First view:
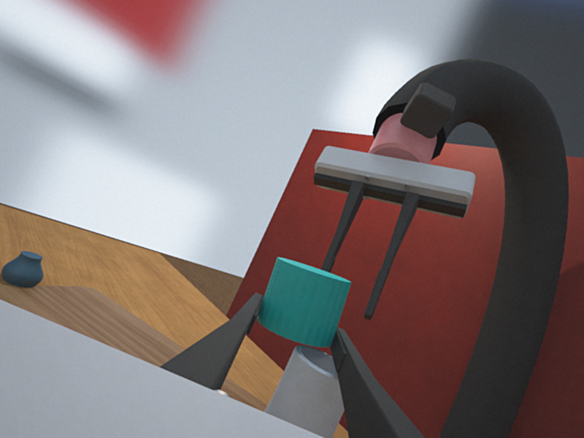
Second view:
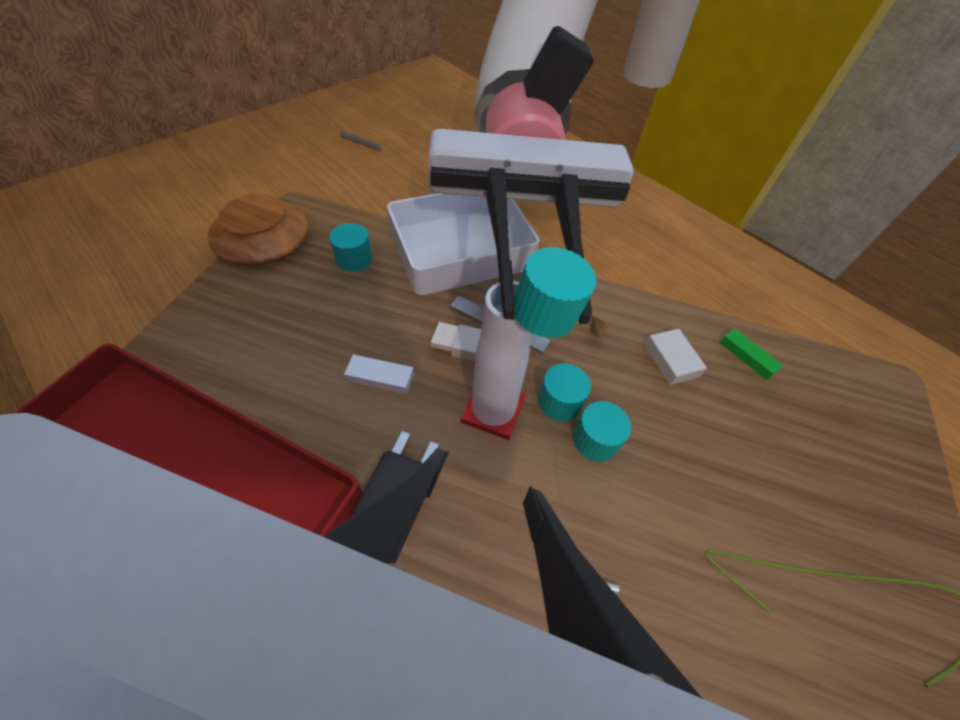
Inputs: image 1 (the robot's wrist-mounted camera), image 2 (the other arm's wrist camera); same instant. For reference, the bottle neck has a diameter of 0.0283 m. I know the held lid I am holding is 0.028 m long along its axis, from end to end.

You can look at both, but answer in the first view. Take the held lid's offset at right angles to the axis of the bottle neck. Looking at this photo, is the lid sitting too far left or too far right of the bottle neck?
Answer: It's sitting too far left.

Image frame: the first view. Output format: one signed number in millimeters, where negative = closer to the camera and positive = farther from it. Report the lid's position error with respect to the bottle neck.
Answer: 9

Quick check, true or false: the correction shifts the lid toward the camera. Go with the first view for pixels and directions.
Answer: True

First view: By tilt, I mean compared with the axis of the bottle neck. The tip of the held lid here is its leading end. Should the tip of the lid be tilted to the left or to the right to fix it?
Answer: The tip should be tilted to the left.

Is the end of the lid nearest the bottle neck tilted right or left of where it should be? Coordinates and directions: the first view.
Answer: right

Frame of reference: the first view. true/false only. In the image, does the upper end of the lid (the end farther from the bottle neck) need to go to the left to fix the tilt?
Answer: false
